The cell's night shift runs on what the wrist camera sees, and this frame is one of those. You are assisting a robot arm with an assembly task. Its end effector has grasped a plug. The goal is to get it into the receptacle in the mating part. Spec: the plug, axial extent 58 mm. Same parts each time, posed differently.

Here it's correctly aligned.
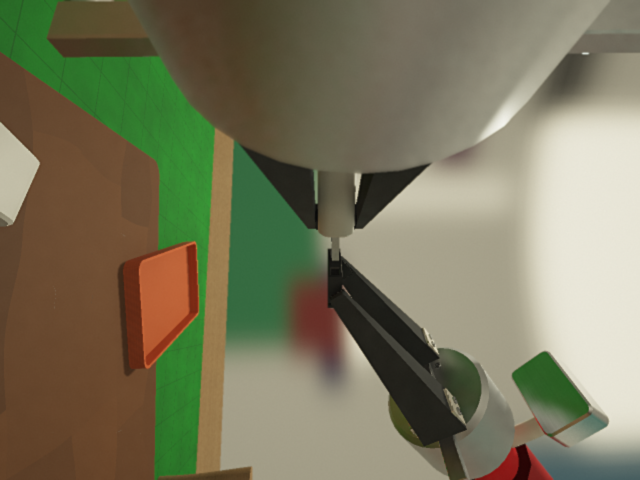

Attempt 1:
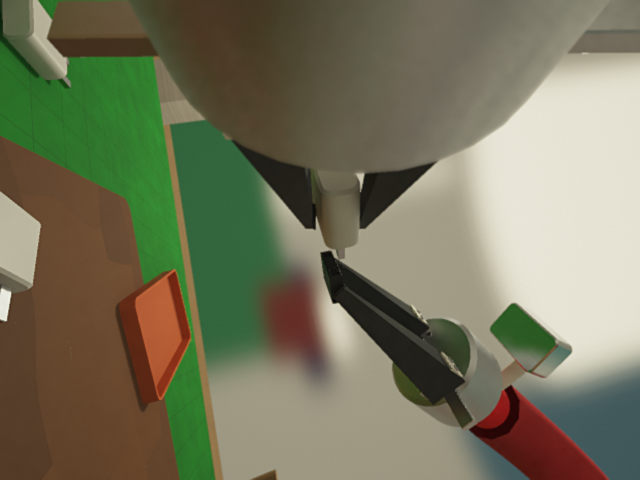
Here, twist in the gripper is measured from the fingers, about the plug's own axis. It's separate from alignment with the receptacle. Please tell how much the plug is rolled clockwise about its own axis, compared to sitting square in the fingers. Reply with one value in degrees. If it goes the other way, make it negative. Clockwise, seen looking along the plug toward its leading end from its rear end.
-13
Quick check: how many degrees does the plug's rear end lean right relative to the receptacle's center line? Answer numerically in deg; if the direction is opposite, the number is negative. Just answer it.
2
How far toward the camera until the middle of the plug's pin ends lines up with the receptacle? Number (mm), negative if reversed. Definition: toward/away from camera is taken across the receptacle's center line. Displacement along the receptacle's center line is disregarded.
-16
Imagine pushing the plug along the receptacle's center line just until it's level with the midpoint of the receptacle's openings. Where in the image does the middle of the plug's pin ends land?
[339, 274]

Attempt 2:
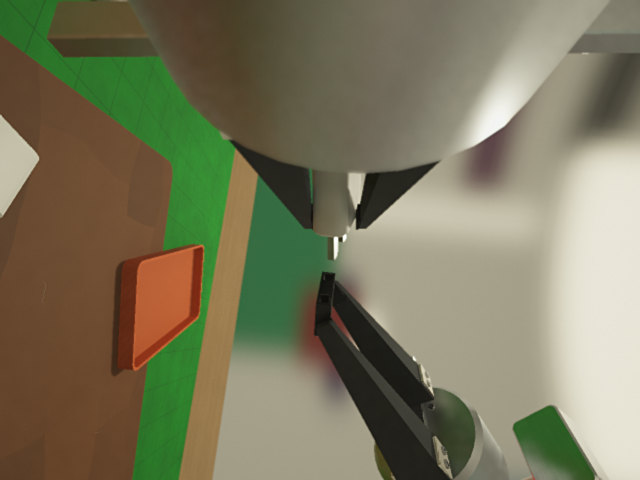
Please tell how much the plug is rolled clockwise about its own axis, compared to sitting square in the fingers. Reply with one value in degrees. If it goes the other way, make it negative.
16
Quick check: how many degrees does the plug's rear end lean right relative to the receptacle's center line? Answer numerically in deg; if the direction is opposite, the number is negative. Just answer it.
-4
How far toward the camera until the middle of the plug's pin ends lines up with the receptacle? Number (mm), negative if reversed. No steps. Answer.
16
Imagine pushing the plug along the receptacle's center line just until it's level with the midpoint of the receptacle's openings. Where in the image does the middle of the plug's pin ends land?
[334, 272]
